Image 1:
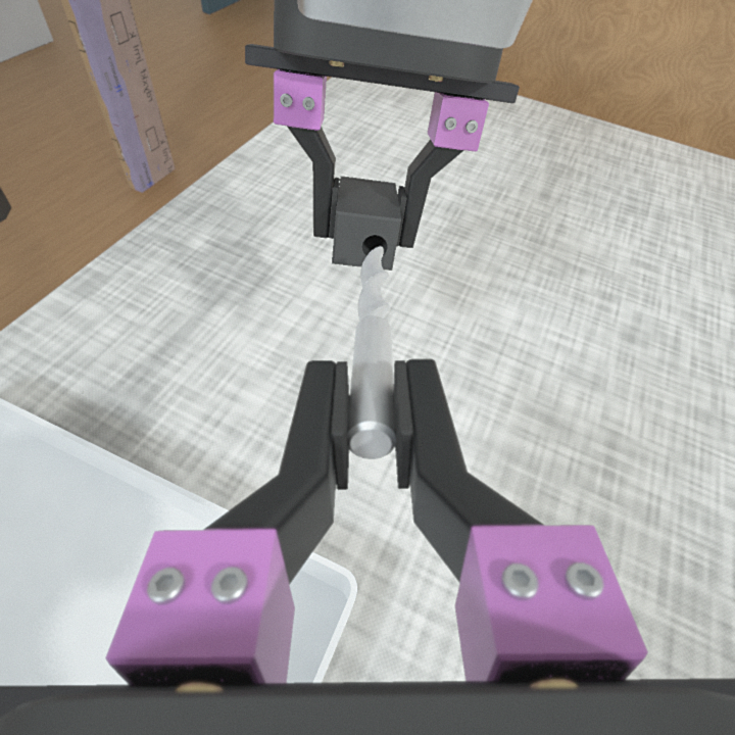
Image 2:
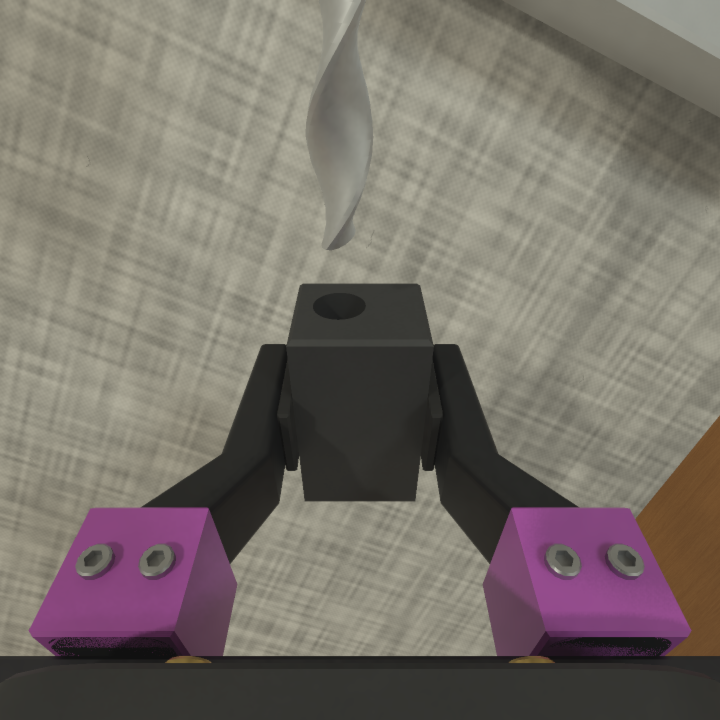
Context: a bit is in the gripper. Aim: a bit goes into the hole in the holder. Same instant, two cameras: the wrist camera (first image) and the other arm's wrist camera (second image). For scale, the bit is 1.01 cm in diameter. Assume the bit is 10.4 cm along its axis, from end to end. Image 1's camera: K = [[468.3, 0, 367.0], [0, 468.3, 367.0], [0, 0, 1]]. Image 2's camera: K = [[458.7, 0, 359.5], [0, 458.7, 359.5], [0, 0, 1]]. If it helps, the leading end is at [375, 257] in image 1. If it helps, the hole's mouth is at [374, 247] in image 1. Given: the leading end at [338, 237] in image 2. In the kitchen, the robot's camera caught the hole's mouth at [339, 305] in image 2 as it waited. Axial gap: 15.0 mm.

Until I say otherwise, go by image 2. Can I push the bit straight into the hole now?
No. Swing the bit's tail end 5 degrees away from the camera, pivoting on its leading end. Move the bit 0.2 cm away from the camera. Then push it straight in.
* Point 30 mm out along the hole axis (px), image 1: [376, 282]
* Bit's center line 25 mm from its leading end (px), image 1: [374, 284]
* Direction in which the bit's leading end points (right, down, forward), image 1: [0.02, -0.55, 0.83]
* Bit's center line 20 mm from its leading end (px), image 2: [339, 109]
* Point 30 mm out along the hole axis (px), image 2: [334, 139]
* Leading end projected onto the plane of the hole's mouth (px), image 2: [341, 311]
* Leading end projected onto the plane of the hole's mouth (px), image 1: [374, 241]
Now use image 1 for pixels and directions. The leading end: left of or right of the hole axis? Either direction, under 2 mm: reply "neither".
neither
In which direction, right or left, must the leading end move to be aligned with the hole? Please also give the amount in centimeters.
0.0 cm
